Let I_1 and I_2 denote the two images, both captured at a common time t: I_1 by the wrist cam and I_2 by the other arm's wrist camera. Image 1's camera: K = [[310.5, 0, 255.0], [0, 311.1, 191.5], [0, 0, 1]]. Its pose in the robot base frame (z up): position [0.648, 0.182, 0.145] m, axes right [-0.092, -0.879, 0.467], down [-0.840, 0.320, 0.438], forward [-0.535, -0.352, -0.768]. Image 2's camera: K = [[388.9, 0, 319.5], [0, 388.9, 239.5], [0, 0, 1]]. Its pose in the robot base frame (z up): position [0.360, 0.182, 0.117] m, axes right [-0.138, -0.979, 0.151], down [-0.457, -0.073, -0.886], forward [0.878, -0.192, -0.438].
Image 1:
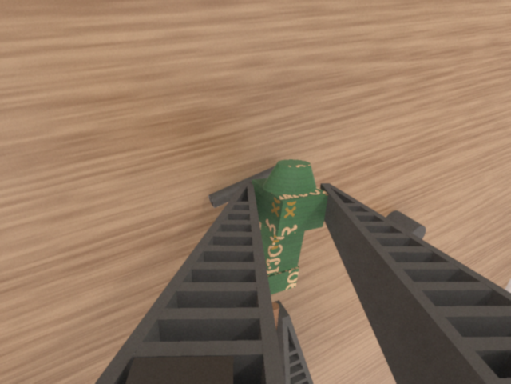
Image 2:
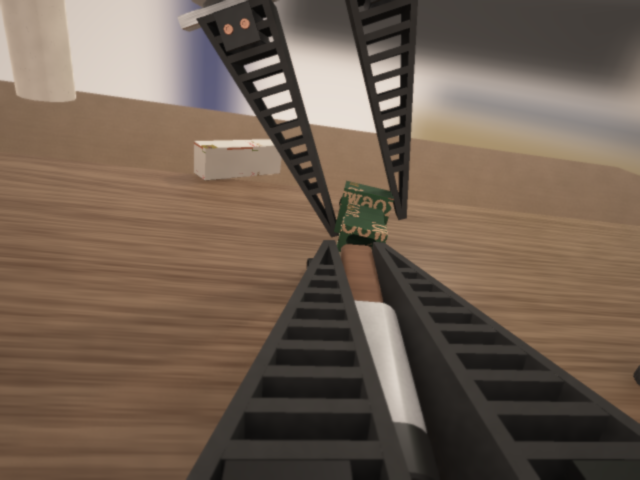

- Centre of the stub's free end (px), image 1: [267, 307]
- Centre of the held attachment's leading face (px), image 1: [273, 284]
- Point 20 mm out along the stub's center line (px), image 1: [270, 278]
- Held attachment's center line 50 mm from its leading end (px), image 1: [287, 201]
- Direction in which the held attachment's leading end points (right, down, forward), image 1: [-0.12, 0.92, 0.37]
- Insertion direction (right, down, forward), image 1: [-0.04, 0.91, 0.40]
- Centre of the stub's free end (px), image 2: [356, 251]
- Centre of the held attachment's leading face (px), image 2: [361, 243]
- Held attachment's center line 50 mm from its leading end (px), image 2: [363, 210]
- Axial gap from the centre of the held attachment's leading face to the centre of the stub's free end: 14.2 mm
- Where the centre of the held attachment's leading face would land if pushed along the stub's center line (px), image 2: [363, 255]
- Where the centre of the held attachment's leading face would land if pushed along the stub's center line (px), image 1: [271, 304]
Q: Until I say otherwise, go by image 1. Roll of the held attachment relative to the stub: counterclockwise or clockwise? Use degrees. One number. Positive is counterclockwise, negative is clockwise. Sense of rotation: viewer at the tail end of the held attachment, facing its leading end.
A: +8
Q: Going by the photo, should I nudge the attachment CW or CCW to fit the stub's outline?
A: Nudge it 8° CW.
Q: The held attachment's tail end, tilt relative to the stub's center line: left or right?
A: Right
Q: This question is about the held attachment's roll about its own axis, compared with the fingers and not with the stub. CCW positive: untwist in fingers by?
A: -28°
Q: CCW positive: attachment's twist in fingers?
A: +28°
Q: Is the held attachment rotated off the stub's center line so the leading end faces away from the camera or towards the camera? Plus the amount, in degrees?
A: Towards, 2 degrees
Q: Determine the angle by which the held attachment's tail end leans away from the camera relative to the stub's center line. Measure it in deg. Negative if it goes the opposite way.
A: +2
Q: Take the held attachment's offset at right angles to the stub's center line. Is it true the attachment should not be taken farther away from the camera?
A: Yes
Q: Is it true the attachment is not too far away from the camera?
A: No
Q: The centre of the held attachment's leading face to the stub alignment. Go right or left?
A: Left
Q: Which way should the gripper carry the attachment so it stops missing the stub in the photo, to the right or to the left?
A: It should carry it to the left.
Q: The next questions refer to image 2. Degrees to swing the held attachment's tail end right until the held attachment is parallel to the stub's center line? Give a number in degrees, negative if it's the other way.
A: -5
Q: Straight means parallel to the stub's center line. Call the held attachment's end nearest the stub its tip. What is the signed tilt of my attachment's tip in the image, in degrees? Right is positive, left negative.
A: -5°
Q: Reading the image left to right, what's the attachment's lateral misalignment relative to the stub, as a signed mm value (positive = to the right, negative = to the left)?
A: +2.7 mm
